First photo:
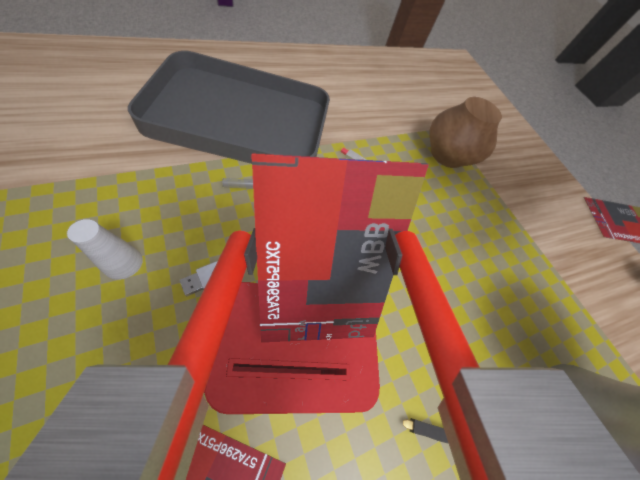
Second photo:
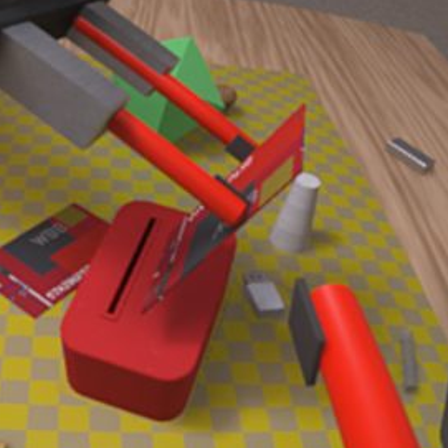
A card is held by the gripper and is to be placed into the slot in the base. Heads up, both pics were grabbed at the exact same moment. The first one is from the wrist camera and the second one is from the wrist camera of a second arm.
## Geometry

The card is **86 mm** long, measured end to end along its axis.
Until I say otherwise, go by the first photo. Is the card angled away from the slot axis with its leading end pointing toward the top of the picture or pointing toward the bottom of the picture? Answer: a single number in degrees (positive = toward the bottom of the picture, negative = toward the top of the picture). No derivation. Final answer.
32
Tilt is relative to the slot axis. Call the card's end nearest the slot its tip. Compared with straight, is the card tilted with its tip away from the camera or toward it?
It's tilted with its tip away from the camera.
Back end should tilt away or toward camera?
away
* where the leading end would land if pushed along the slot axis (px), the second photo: (155, 286)
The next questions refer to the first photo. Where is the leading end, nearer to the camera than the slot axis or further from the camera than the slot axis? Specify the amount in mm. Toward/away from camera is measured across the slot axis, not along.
further, 11.2 mm
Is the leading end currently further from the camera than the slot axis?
yes
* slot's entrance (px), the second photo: (133, 262)
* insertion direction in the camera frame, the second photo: [-0.02, 0.55, 0.84]
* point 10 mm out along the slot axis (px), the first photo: (300, 369)
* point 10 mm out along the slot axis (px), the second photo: (133, 248)
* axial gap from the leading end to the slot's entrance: 10.7 mm
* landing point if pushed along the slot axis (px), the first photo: (311, 341)
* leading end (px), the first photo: (319, 339)
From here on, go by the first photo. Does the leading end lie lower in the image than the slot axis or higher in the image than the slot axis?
higher
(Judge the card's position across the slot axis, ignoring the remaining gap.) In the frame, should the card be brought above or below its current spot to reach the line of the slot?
Below
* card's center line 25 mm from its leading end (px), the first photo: (324, 302)
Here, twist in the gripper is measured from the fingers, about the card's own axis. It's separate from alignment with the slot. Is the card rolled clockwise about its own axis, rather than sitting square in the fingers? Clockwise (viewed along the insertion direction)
no
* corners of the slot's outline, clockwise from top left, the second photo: (151, 216), (157, 218), (113, 314), (106, 312)
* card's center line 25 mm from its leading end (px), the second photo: (194, 236)
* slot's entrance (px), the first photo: (293, 369)
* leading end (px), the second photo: (156, 271)
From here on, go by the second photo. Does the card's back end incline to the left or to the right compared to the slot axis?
right
